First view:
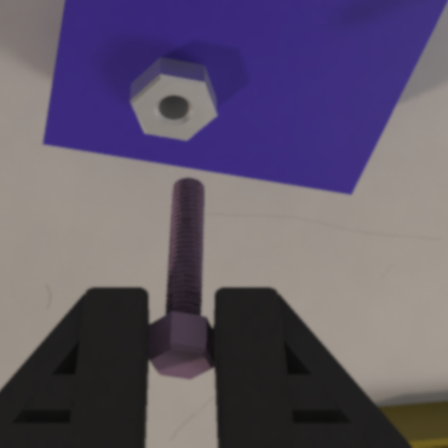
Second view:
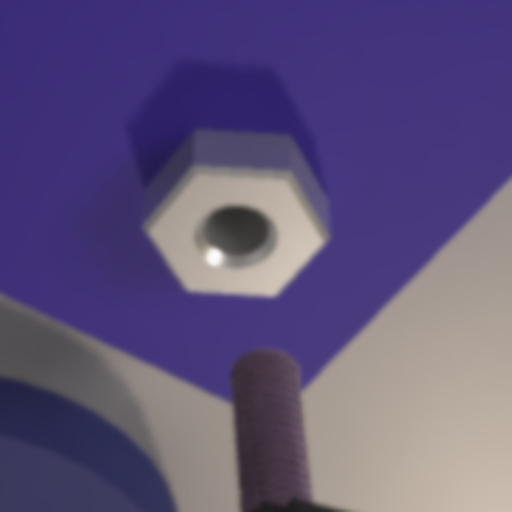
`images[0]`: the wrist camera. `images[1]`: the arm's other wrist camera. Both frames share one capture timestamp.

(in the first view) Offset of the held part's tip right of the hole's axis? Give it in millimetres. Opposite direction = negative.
2

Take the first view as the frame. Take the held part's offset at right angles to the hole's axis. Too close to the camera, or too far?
Too far.

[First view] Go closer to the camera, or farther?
Closer.

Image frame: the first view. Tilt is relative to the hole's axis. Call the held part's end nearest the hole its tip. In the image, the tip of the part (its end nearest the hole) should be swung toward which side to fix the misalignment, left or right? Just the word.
left

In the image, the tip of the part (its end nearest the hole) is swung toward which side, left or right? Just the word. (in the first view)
right

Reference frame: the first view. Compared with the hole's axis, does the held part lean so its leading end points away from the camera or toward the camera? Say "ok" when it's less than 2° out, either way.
toward

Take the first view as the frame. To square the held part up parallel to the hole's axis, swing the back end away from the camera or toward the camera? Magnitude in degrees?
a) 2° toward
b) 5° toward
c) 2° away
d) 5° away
b
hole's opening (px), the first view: (173, 110)
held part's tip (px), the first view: (188, 187)
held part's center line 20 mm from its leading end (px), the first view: (182, 336)
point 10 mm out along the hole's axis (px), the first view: (173, 160)
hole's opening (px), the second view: (236, 236)
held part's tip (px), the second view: (263, 369)
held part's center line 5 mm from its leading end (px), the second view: (270, 438)
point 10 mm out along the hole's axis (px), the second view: (233, 344)
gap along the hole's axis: 13 mm
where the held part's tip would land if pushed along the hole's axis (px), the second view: (263, 220)
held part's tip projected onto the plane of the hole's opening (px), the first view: (188, 116)

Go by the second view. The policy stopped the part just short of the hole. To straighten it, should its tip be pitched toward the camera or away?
Its tip should be pitched away from the camera.

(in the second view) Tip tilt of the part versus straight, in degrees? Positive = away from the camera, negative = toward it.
-4°
